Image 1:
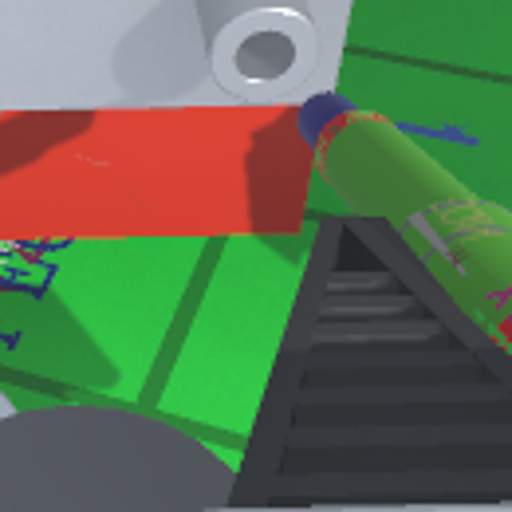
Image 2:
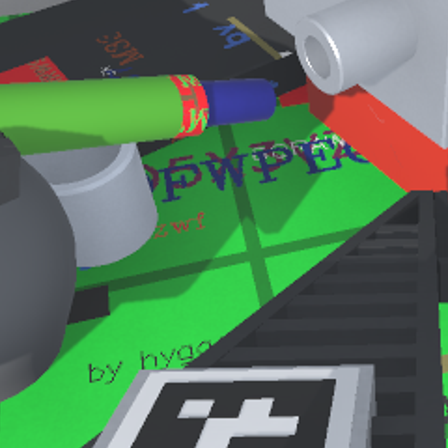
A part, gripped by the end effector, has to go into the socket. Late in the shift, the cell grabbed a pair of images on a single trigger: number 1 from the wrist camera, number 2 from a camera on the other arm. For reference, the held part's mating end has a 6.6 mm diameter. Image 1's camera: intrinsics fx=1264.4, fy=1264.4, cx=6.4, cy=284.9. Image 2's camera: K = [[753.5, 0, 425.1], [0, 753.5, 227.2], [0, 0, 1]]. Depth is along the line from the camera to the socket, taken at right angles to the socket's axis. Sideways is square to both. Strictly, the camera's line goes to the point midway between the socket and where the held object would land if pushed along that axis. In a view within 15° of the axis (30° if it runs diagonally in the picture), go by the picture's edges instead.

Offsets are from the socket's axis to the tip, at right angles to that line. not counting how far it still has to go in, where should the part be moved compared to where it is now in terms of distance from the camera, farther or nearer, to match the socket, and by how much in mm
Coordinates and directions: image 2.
farther, 3.9 mm
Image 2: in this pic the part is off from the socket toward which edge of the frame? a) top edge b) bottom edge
b
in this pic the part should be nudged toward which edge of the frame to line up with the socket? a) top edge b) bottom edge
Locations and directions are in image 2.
a
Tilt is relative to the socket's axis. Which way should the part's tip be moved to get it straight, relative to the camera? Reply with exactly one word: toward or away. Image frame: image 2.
toward
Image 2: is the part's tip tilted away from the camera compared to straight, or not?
yes
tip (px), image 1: [324, 118]
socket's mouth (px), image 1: [265, 57]
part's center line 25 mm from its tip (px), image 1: [389, 184]
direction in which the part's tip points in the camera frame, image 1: [-0.02, -0.38, 0.93]
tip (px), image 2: [263, 99]
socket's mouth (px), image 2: [316, 57]
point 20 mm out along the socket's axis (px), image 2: [213, 102]
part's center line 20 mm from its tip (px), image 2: [145, 109]
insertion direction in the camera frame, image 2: [0.75, -0.46, 0.48]
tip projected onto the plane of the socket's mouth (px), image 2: [333, 68]
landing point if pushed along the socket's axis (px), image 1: [303, 53]
